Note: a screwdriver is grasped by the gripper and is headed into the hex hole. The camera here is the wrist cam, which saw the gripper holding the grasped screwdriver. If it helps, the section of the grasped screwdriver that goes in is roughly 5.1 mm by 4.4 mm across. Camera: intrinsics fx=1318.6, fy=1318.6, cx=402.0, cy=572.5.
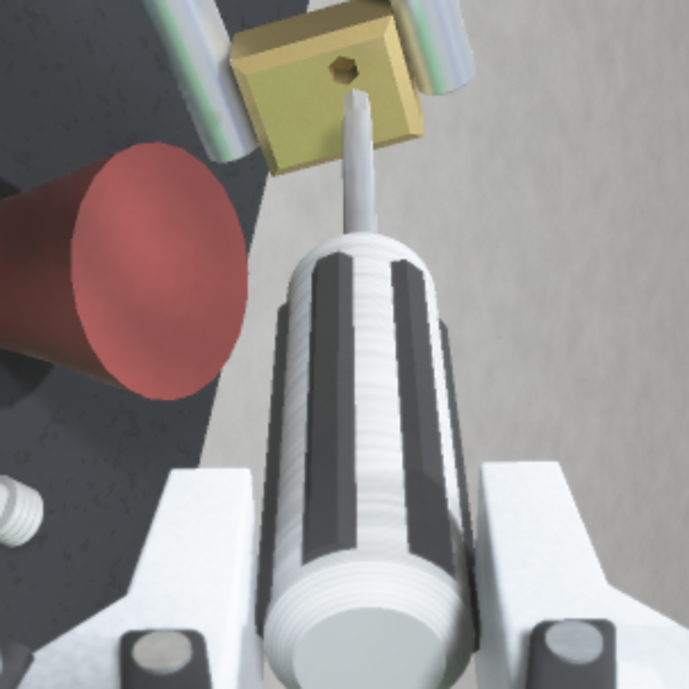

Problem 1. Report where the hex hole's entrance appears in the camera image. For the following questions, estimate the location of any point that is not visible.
(343, 70)
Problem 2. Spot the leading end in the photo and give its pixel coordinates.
(356, 101)
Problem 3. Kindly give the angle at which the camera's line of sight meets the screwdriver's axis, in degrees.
20 deg
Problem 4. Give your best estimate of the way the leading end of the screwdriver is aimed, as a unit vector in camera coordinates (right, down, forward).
[-0.04, -0.64, 0.77]
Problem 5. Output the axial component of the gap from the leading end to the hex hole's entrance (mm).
10.5 mm
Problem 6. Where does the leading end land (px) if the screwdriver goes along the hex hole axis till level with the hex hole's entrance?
(356, 78)
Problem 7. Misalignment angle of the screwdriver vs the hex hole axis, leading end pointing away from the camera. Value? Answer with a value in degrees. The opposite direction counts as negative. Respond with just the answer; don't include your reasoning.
+3
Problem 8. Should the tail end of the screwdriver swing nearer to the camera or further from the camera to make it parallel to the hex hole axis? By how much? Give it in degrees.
Further, 3 deg
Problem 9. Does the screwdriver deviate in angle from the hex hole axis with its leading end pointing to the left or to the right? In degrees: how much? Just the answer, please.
0 deg
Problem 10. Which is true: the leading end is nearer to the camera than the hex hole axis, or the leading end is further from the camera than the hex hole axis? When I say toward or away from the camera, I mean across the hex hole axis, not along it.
Further
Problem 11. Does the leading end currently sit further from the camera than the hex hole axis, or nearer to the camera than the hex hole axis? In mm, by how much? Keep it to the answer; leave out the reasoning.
Further, 1.4 mm
